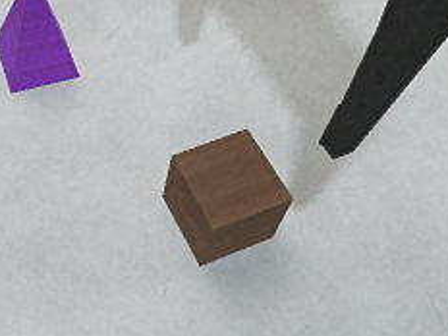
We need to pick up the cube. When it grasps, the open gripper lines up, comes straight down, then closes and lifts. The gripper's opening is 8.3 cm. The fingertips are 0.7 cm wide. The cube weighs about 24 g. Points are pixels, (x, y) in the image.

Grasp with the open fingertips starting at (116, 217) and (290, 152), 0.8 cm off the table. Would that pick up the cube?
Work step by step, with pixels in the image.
Way in: clear.
The fingers overlap it by 2.6 cm from their tips.
Width at the pads: 3.3 cm
Once gripped, the pads press on it head-on.
Weight: about 24 g
Center of mass: (223, 197), 1.2 cm horizontally from the middle of where it's gripped
The pads can hold that.
Answer: Yes.
